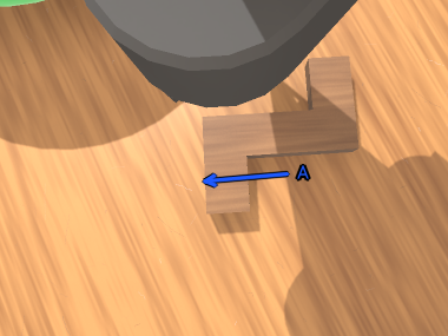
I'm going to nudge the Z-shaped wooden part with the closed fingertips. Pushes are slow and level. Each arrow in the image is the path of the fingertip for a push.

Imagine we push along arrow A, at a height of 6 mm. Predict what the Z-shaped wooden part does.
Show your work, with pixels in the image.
The push goes from [287, 173] to [205, 181].
In the image, it goes mostly left.
The center of mass is at [279, 134].
The push's line passes below the center of mass.
Pushing left, below the center of mass, turns it clockwise.
Answer: It slides, and turns clockwise by about 20° (seen from above).
